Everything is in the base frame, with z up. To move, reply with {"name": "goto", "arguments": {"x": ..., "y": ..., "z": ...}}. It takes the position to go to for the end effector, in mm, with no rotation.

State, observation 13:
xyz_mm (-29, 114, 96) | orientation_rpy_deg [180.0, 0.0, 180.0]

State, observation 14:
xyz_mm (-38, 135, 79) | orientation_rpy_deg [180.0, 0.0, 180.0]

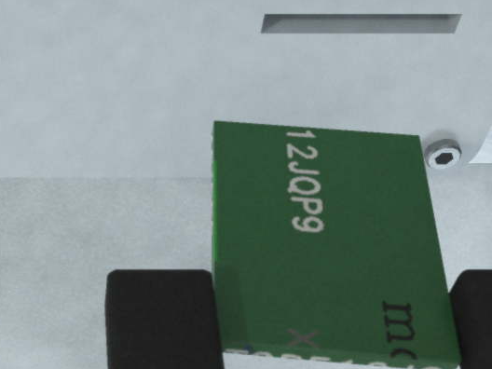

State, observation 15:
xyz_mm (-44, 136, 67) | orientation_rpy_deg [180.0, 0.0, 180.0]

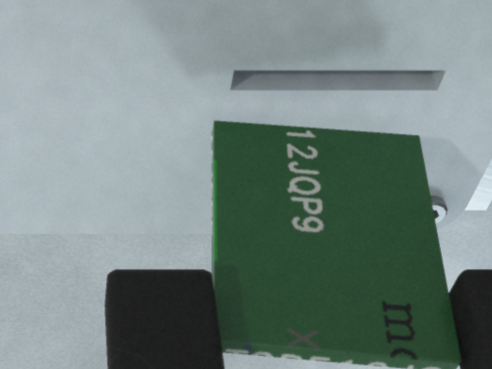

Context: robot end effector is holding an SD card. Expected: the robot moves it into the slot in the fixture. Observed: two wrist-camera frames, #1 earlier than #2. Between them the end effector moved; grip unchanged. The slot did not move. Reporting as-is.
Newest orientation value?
[180.0, 0.0, 180.0]

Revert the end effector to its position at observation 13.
{"name": "goto", "arguments": {"x": -29, "y": 114, "z": 96}}
